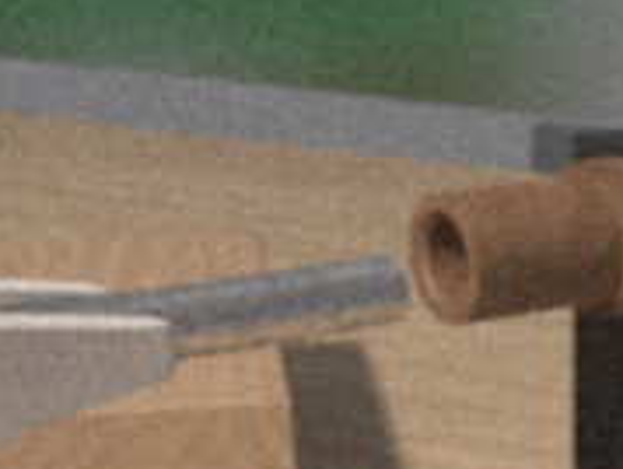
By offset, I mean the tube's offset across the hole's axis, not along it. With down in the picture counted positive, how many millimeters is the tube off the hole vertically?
2.7 mm
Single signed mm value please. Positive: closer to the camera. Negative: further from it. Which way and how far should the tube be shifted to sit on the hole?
-6.5
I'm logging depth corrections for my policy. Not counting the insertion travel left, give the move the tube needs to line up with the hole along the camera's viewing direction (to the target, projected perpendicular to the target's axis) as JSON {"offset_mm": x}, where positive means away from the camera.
{"offset_mm": 6.5}
